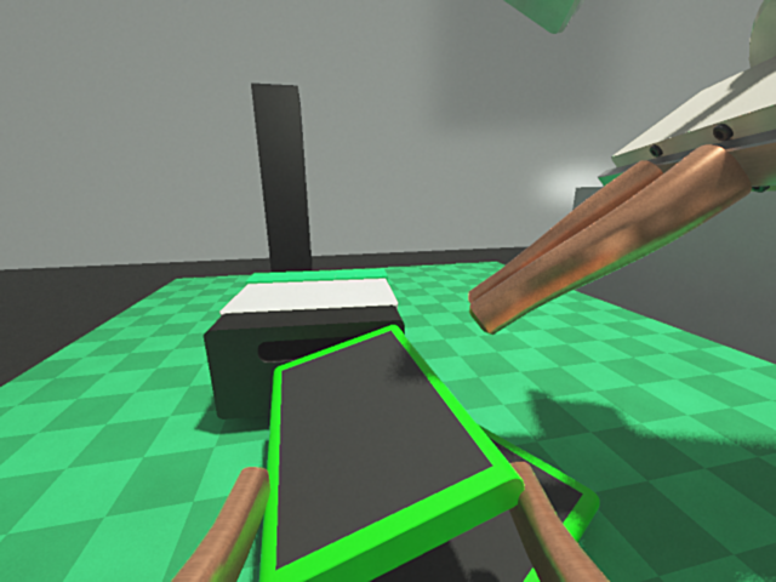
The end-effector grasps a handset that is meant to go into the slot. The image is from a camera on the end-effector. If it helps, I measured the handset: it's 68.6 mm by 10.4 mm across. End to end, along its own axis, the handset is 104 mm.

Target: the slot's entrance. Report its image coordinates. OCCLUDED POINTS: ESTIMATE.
(325, 348)
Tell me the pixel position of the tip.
(339, 353)
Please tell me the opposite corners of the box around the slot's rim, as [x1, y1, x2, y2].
[258, 335, 388, 361]
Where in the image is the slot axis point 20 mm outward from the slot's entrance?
(323, 366)
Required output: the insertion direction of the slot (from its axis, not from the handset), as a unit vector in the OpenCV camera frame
[-0.13, -0.28, 0.95]
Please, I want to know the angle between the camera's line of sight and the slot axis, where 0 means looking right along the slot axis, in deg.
26°
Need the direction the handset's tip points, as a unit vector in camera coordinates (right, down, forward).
[-0.28, -0.27, 0.92]
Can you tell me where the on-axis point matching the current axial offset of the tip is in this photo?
(324, 354)
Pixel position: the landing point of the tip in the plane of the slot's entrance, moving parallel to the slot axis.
(339, 347)
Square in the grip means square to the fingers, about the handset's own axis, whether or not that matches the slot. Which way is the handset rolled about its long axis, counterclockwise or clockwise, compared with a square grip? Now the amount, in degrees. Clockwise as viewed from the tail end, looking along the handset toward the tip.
counterclockwise, 14°
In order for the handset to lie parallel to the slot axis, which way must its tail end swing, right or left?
left
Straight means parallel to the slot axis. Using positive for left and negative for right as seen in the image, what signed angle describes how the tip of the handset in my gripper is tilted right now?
9°
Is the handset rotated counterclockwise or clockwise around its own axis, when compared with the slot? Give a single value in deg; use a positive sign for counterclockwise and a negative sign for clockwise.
14
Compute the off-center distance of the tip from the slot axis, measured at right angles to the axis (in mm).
7.9 mm
